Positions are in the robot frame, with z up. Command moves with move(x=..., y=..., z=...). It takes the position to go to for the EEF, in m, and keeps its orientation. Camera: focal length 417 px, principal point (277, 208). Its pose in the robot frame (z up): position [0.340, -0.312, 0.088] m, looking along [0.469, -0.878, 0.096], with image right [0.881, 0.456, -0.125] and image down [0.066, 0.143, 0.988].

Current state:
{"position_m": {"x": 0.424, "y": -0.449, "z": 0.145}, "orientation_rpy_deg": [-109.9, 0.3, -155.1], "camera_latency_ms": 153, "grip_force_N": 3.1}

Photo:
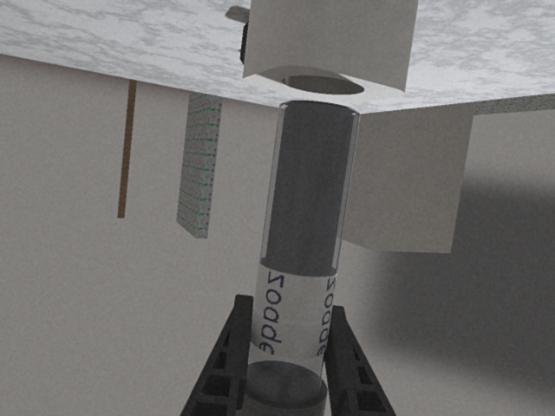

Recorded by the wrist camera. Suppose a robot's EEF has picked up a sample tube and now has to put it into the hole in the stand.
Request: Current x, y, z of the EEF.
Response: {"x": 0.424, "y": -0.449, "z": 0.145}
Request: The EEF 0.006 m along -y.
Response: move(x=0.424, y=-0.455, z=0.145)
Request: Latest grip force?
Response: 3.1 N
